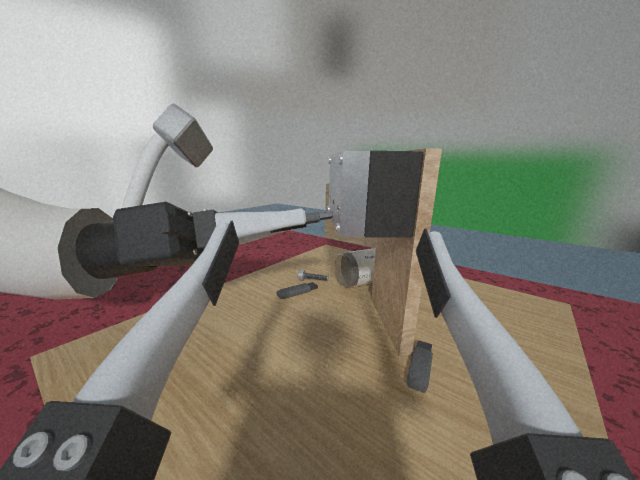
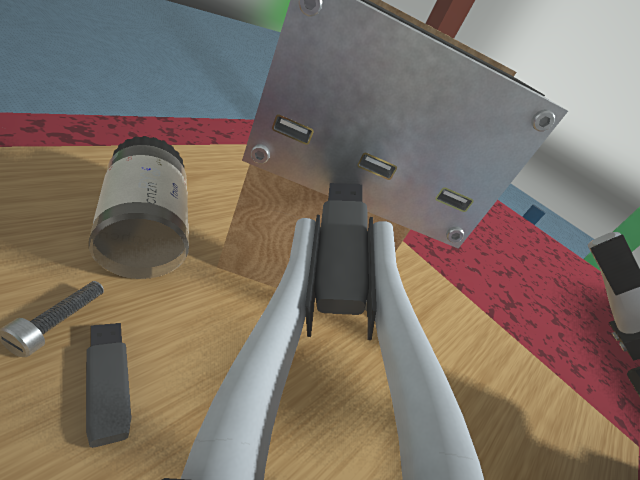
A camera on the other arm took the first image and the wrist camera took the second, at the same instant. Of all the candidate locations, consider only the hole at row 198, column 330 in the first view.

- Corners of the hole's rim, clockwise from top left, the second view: (277, 115), (312, 130), (307, 143), (273, 128)
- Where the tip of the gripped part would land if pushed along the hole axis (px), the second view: (345, 187)
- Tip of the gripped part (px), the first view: (331, 215)
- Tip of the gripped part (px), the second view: (345, 188)

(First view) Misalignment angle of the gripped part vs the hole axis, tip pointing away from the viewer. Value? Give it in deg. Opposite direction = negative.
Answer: 2

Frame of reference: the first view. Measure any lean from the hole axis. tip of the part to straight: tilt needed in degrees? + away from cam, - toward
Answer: -2°
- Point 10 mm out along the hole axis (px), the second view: (288, 140)
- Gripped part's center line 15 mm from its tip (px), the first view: (315, 217)
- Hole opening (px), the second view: (292, 129)

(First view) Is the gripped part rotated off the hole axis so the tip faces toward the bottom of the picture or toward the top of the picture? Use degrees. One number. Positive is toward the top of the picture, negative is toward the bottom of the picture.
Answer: 9

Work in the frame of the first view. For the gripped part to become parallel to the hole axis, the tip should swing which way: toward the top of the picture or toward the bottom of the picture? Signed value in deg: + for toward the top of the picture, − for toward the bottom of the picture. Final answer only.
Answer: -9

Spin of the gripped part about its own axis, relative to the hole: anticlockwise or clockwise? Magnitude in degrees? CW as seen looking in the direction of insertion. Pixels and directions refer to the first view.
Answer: Anticlockwise, 22 degrees

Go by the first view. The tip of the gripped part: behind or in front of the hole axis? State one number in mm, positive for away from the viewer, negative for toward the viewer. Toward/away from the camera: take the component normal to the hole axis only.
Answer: -23.1

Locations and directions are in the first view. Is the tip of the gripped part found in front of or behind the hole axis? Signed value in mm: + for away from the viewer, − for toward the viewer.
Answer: -23.1
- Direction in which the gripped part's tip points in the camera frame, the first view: [0.98, -0.17, 0.07]
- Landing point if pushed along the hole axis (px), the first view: (332, 215)
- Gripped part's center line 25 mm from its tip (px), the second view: (343, 235)
